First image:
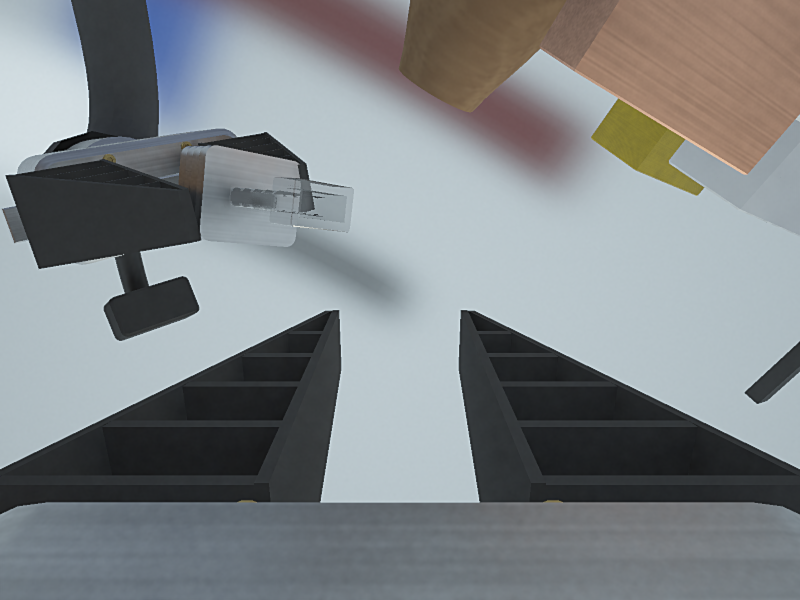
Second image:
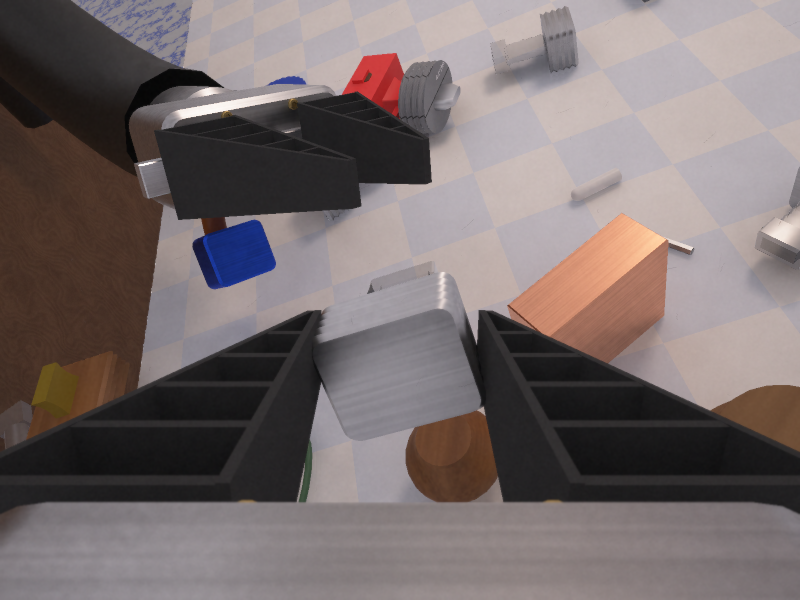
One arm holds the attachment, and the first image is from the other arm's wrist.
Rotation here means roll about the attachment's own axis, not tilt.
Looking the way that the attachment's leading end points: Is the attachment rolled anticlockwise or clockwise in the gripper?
anticlockwise
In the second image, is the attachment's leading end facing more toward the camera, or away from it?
away
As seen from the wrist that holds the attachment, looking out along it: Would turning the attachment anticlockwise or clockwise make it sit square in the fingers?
clockwise
